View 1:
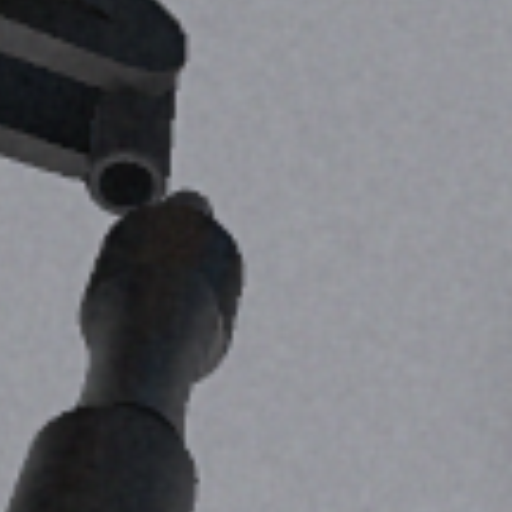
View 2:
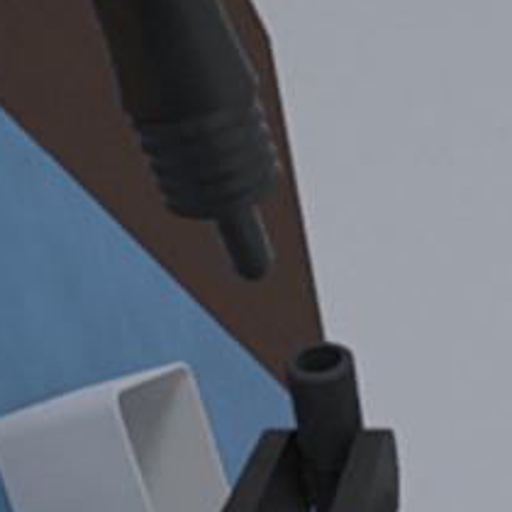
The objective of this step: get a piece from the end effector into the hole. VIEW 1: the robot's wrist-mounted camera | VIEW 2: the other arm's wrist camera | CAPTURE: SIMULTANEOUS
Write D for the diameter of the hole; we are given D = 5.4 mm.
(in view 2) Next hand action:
Tilt the piece's rear end 7 degrees right and 6 degrees away from the camera, pivoting on its tip. Shift the piece 4.9 mm right and 5.7 mm towards the camera. Then slide it straight in.
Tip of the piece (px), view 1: (189, 206)
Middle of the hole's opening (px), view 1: (126, 185)
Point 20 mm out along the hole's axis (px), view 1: (111, 318)
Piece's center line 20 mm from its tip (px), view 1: (156, 321)
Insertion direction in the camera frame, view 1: [-0.05, -0.66, 0.75]
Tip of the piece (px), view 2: (256, 272)
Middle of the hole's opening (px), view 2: (318, 359)
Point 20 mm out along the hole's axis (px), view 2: (290, 196)
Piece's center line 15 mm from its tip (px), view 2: (211, 154)
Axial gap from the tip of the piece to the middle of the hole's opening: 9.0 mm
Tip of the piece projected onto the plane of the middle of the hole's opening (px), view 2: (270, 339)
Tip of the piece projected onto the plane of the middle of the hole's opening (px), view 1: (193, 150)
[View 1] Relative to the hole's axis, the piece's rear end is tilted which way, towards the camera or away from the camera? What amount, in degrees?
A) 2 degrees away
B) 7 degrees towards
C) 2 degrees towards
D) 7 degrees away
B
